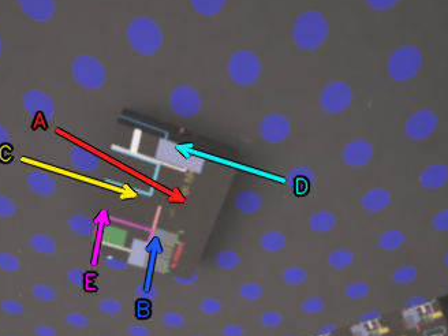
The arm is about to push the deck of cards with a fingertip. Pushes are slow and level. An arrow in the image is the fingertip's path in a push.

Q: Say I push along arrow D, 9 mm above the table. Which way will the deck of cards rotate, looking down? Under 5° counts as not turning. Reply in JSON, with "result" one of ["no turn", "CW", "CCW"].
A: {"result": "CCW"}
